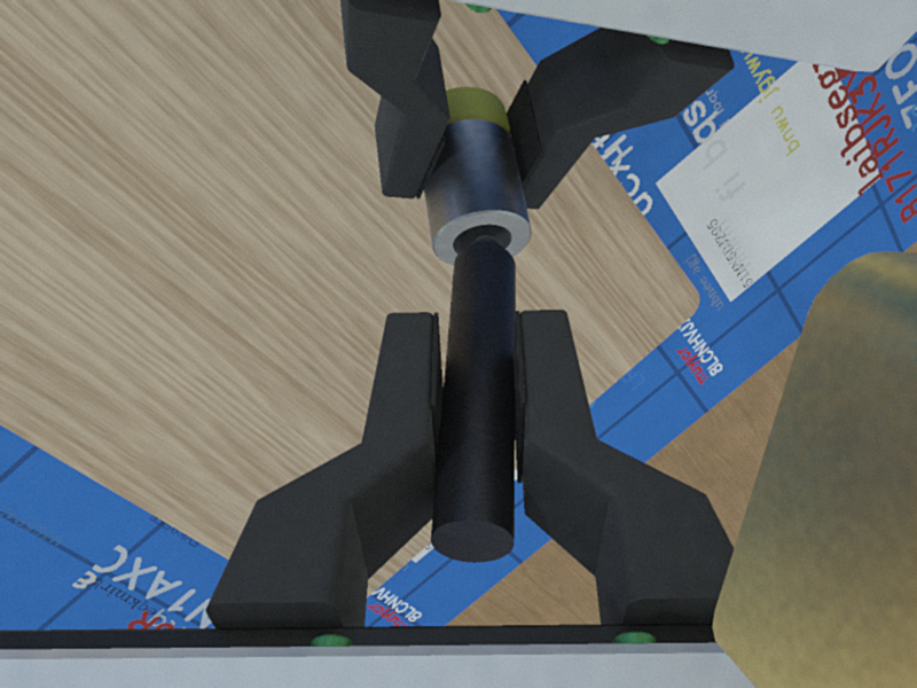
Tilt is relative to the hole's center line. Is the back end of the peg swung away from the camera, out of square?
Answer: No
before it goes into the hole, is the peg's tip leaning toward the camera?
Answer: no
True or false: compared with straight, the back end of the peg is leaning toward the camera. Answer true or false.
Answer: true
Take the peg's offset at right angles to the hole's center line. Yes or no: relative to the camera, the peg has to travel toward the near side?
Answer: No
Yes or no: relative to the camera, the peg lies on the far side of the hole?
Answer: No
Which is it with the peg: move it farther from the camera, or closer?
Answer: Move it farther from the camera, 9 mm.
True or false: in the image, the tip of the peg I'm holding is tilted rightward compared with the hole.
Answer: True
